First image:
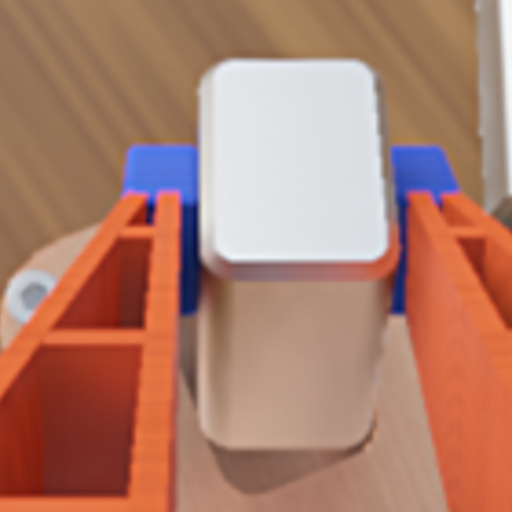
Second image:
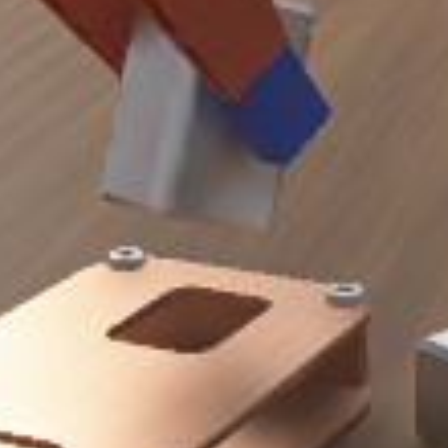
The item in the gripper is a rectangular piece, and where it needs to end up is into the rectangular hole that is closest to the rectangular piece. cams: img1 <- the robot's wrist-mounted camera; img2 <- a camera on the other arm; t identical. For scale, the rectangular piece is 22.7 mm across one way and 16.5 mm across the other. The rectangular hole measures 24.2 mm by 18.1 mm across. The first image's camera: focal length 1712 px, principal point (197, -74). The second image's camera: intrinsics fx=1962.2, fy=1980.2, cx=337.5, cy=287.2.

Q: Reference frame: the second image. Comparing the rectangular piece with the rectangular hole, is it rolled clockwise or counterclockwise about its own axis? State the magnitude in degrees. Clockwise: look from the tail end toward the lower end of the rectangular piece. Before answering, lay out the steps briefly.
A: Across its lower end, its midline runs from (129, 208) to (237, 224)
Matched to the rectangular hole, that would run from (150, 213) to (217, 219)
So it's rolled about 22° clockwise
=> 22 deg clockwise
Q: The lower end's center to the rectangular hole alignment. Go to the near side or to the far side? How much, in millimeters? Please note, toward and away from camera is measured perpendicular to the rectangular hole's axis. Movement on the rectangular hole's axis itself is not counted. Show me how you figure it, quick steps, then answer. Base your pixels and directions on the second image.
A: Lower end at (184, 216), rectangular hole at (190, 318)
Gap along the axis ≈ 15.9 mm
Pushed straight in, it lands at (189, 319)
Its miss has a component of 0.4 px to the near side
Scale that way ≈ 2.49 px/mm
Offset = 0.4 / 2.49 = 0.2 mm
=> 0.2 mm to the far side
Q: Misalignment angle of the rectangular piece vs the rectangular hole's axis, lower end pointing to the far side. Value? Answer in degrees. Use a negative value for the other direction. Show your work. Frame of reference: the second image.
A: If it were straight, the rectangular piece would be seen about 71° from end-on
It's seen about 86° from end-on
Its tail end leans 86 - 71 = 15° to the far side, so its lower end points to the near side
=> -15
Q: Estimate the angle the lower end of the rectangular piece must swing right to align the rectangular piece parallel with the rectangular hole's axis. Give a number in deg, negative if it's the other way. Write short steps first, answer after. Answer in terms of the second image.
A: Lower end at (184, 216)
10 mm back along its center line: (198, 148)
If it were straight, that would be at (181, 149)
The difference has a component of 17.1 px right
At about 6.95 px/mm, that's 17.1 / 6.95 = 2.5 mm
Its tail end leans asin(2.5 / 10) = 14° that way, so its lower end points left
=> +14
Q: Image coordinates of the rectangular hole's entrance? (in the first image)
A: (267, 365)
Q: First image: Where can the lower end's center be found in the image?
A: (282, 345)
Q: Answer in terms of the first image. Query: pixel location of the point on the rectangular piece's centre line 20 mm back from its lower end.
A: (290, 239)
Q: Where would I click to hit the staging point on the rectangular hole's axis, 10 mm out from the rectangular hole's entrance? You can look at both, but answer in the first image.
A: (276, 352)
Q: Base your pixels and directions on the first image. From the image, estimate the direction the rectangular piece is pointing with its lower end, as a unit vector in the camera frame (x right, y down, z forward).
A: [0.00, 0.67, 0.74]
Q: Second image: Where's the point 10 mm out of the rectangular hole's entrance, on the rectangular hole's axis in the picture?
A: (187, 254)
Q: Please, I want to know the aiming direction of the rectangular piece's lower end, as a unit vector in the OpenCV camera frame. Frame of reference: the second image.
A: [-0.21, 0.97, 0.09]
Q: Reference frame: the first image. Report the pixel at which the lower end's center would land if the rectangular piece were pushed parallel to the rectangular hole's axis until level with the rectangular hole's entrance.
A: (268, 367)
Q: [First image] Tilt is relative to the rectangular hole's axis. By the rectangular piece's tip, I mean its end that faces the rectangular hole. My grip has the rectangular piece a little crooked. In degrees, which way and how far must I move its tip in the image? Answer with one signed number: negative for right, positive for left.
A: 3°
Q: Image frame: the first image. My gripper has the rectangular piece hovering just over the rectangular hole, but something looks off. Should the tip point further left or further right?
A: Further left.
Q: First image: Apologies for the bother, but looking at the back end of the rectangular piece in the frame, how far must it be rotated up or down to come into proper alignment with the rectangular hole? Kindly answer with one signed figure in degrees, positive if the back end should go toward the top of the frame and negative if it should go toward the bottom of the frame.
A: -20°
